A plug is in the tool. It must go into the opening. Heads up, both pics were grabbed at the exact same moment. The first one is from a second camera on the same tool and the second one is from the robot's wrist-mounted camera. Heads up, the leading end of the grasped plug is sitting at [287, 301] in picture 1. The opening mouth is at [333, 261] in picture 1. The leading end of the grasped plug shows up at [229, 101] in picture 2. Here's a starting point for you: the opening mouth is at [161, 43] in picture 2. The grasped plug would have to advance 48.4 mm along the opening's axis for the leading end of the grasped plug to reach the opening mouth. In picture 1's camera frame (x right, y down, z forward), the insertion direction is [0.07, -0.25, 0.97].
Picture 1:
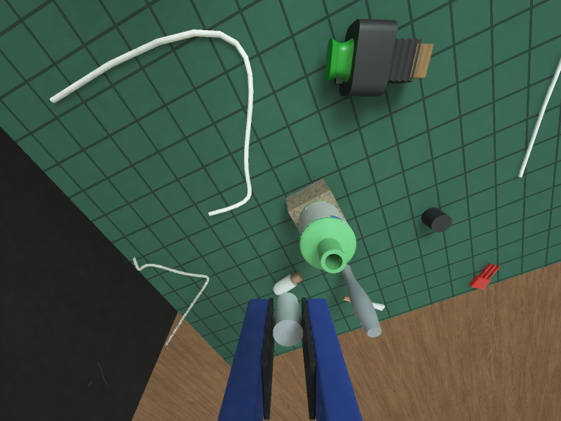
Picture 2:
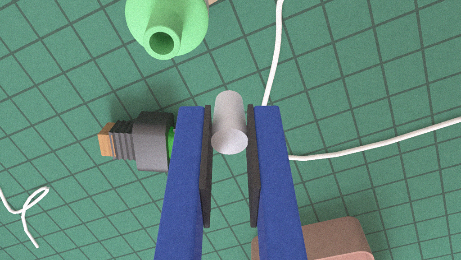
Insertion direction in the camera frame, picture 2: [-0.06, -0.66, 0.75]
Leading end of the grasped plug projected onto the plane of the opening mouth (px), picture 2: [224, 45]
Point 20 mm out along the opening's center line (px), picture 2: [157, 63]
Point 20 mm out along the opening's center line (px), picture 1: [338, 276]

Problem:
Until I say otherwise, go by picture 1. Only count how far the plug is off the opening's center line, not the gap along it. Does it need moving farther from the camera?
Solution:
Yes.
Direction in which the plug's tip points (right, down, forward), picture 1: [0.02, -0.20, 0.98]

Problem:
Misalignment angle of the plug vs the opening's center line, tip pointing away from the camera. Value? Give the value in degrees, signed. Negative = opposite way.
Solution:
2

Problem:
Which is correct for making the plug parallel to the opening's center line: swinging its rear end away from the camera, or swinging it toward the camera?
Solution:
Away
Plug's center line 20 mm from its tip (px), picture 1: [287, 329]
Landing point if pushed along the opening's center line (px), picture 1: [289, 259]

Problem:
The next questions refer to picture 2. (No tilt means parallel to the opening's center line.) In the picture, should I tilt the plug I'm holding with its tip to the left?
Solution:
Yes

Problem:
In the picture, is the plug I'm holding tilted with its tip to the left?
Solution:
No
